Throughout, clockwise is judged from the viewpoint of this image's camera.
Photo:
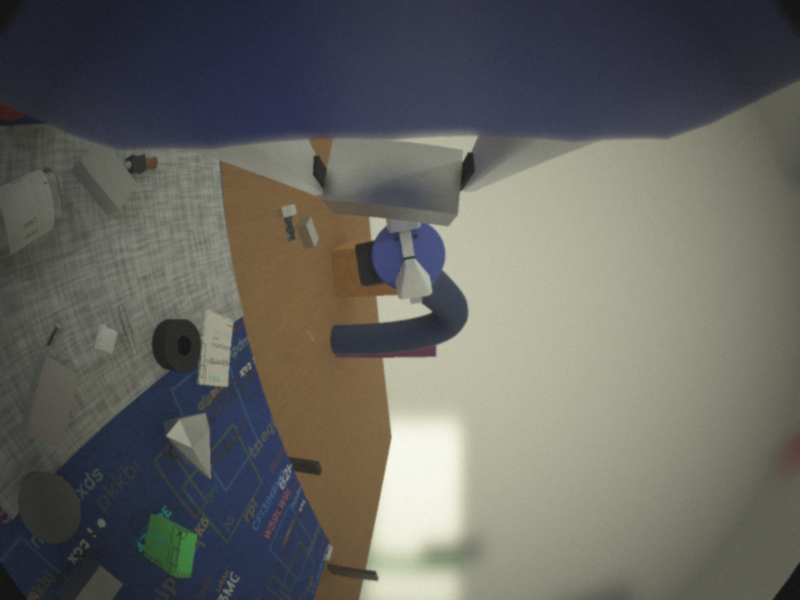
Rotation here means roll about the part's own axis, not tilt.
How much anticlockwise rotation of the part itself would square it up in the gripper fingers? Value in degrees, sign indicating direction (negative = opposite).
8
